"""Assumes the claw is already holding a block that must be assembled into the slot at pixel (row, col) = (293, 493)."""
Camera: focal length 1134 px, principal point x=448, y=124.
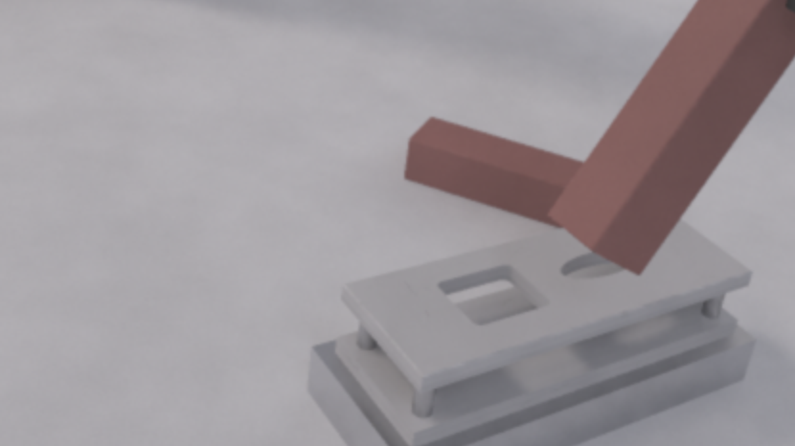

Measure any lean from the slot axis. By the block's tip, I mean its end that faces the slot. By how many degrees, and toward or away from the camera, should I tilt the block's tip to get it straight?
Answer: 24.7 degrees, away from the camera.

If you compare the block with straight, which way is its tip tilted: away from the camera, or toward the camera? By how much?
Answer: Toward the camera, 24.7 degrees

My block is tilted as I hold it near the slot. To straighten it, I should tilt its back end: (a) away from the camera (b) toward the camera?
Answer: b

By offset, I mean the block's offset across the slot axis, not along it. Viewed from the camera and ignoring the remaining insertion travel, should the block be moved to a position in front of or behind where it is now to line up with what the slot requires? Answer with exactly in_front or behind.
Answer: behind

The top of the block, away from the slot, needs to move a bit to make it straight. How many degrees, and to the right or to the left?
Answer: 23.2° to the left

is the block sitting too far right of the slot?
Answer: yes

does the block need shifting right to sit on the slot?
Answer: no

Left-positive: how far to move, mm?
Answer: 20.9 mm
